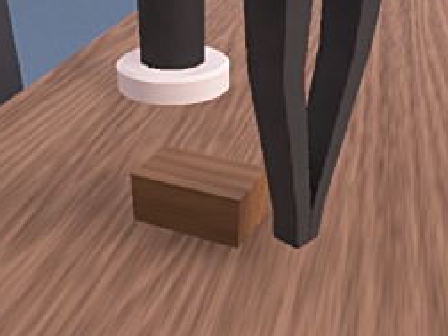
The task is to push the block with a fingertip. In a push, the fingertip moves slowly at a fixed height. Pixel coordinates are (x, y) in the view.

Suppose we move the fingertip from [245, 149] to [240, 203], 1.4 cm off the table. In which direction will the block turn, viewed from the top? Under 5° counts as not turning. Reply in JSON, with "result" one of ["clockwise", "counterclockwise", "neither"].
{"result": "clockwise"}

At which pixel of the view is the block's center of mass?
[200, 194]
